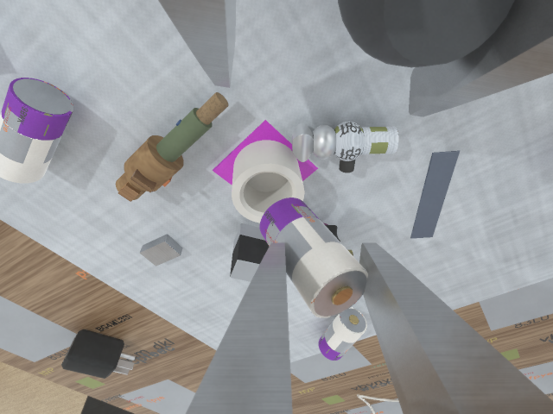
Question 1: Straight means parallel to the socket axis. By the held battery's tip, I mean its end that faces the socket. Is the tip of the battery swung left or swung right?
It's swung left.

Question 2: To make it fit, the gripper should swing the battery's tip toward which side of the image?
Right

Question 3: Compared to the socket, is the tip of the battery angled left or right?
Left.

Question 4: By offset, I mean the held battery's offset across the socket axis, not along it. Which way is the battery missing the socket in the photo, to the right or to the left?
It's missing it to the right.
